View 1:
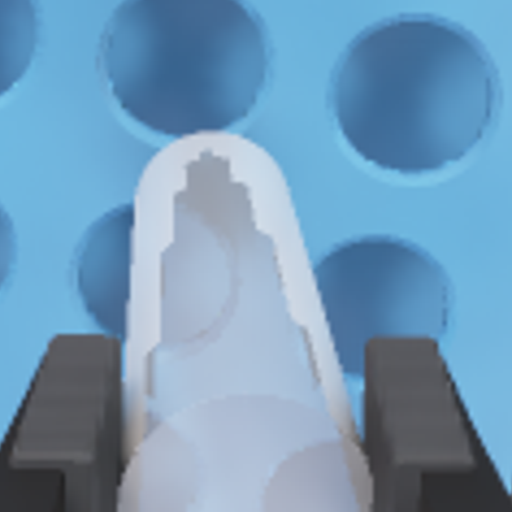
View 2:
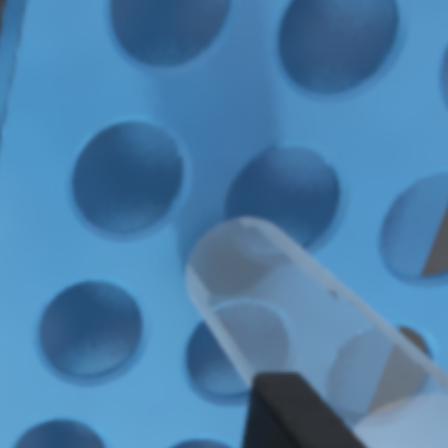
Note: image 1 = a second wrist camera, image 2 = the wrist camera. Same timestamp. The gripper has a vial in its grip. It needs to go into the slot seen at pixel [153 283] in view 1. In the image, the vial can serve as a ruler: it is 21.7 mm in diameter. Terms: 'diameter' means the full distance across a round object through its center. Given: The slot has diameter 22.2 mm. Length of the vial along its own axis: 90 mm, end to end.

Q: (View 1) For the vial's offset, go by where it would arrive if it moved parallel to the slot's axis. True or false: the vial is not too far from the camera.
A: True

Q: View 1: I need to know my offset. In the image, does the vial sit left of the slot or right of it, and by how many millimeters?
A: Right of it, 6.7 mm

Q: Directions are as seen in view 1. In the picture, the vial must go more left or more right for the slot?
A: More left

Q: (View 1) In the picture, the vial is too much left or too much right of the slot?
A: Too much right

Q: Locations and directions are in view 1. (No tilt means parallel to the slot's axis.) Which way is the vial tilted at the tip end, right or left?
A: Left

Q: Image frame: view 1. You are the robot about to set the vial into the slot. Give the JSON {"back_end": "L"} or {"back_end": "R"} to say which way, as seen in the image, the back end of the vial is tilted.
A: {"back_end": "R"}

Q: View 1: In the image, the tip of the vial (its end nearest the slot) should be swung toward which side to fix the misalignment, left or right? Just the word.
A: right
